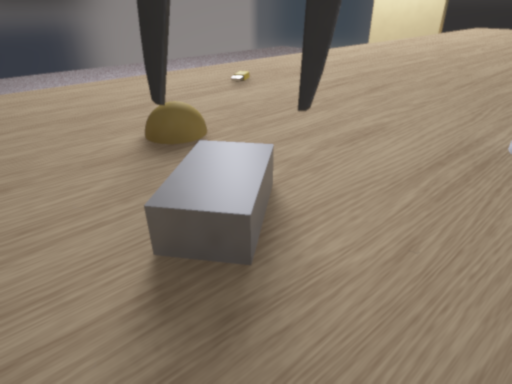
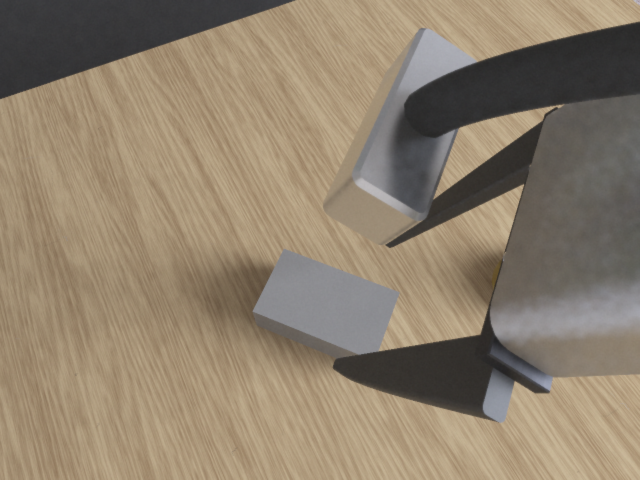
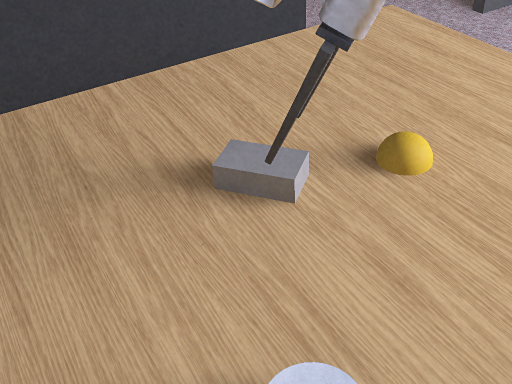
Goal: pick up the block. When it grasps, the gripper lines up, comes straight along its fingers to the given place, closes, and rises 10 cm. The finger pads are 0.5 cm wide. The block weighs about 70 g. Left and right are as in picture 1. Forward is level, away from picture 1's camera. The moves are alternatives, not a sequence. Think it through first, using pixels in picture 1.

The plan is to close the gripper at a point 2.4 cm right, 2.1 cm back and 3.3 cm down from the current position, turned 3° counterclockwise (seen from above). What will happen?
Open fingertips: (209, 182) and (349, 189)
Their height above the table: 1.6 cm
Way in: a finger hits the block at (206, 161).
Answer: A finger hits the block on the way in.

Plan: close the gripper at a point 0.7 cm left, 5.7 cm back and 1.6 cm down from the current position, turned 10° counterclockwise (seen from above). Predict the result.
Open fingertips: (109, 192) and (291, 191)
Their height above the table: 3.3 cm
Way in: clear.
Between the pads: nothing. They close 0.8 cm short of it.
Answer: The fingers miss it, and close on air.

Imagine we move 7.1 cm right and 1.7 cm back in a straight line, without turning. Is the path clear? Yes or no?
Path of the gripper's tip: (228, 107) to (384, 116)
Height above the table: 4.9 cm to 4.9 cm
Nothing is in the way.
Answer: Yes

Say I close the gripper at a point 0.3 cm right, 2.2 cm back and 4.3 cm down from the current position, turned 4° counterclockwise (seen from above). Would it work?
Open fingertips: (168, 201) and (303, 208)
Their height above the table: 0.6 cm
Way in: clear.
The fingers overlap it by 2.2 cm from their tips.
Width at the pads: 4.2 cm
Once gripped, the pads press on it head-on.
Weight: about 70 g
Center of mass: (221, 192)
The pads can hold that.
Answer: Yes

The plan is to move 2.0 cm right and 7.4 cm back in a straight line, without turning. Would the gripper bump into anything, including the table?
Path of the gripper's tip: (228, 107) to (276, 173)
Height above the table: 4.9 cm to 4.9 cm
Nothing is in the way.
Answer: No.

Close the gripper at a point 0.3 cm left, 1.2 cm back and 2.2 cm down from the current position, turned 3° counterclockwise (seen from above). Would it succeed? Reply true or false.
Open fingertips: (157, 154) and (292, 161)
Their height above the table: 2.8 cm
Way in: clear.
Between the pads: nothing. They close 0.2 cm short of it.
Answer: false
